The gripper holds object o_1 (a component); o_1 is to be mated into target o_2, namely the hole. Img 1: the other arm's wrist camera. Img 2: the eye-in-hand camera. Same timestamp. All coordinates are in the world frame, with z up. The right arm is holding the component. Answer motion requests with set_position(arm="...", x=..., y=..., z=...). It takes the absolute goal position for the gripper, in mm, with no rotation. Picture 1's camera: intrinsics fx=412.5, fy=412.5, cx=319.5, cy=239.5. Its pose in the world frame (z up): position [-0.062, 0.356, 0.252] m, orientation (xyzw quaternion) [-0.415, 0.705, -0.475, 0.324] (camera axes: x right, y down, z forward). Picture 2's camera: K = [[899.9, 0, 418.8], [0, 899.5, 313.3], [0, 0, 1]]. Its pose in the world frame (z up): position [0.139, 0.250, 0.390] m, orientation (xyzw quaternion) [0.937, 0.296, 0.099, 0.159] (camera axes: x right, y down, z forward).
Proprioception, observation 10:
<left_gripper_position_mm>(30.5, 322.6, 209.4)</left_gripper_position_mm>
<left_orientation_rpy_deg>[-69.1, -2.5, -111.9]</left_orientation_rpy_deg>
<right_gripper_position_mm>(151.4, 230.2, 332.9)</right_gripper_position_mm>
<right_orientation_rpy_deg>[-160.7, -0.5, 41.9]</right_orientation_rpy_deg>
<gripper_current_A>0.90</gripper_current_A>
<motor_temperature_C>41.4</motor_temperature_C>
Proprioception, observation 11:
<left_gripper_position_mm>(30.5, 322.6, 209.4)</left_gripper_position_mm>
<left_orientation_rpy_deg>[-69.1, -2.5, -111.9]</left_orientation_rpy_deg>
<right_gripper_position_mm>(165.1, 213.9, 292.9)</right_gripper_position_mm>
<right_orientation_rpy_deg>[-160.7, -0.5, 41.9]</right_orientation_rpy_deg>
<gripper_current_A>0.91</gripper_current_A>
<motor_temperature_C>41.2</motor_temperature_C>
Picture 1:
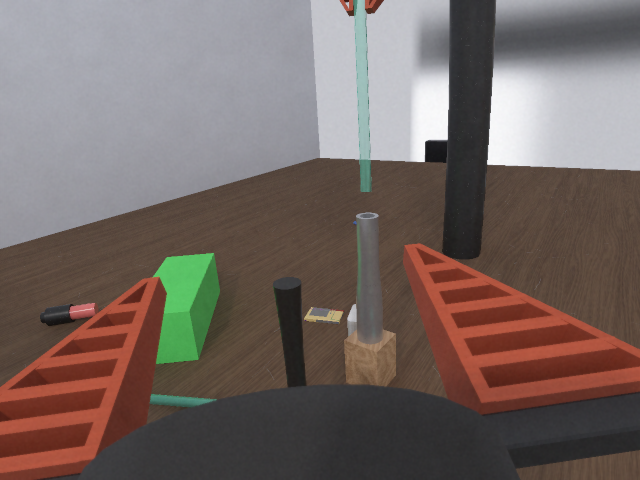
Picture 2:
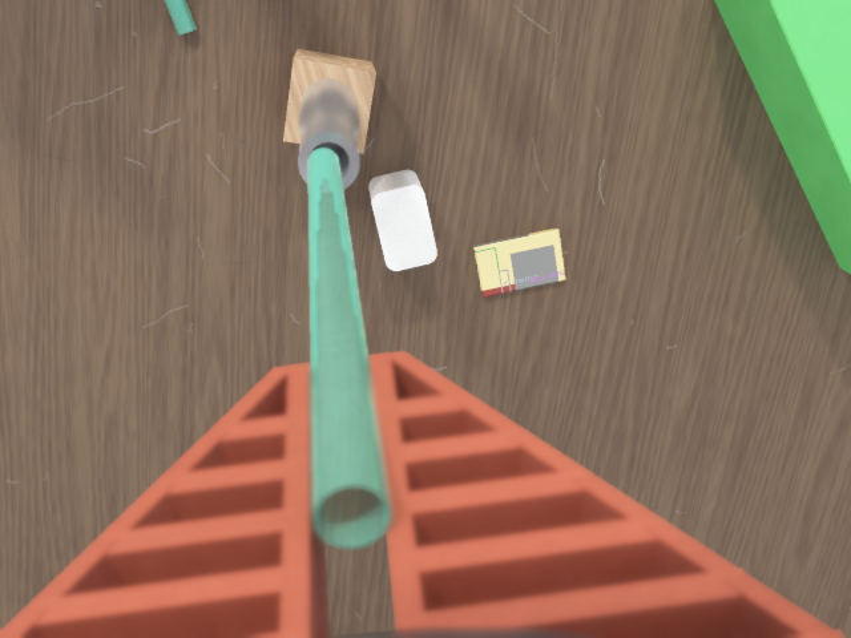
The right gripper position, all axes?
(165.1, 213.9, 292.9)
